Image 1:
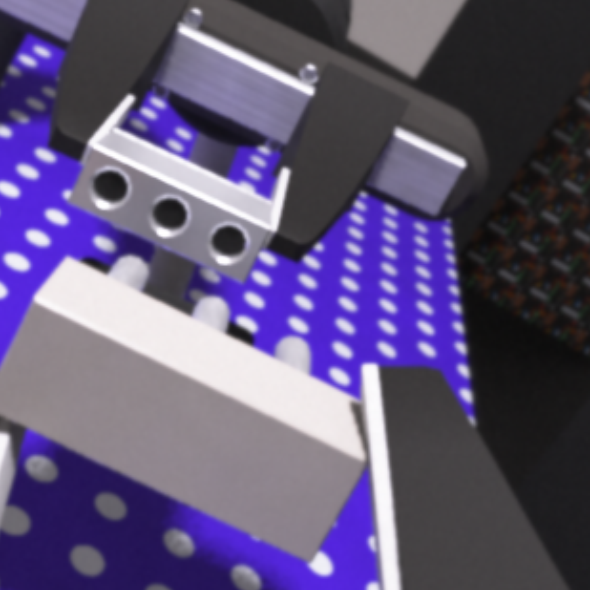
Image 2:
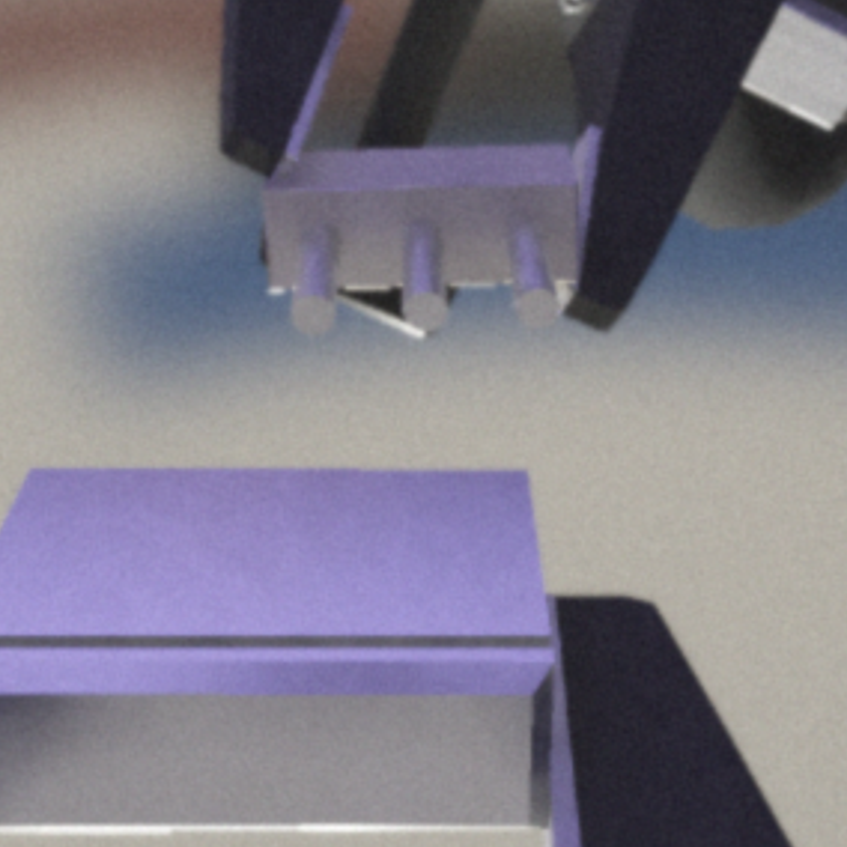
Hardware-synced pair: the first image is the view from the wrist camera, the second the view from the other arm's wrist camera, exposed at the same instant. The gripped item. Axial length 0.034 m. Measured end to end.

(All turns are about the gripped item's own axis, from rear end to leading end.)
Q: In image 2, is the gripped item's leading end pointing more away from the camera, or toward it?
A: Toward
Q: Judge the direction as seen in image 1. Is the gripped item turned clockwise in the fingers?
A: Yes
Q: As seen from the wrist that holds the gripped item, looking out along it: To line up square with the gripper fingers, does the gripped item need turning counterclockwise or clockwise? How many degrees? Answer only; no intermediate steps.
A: Counterclockwise, 28°
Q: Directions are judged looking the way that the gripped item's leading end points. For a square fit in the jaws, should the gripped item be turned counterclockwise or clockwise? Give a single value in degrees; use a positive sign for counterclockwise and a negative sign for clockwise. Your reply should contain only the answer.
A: 28
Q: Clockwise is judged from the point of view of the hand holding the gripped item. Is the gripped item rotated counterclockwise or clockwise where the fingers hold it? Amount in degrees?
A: Clockwise, 28°
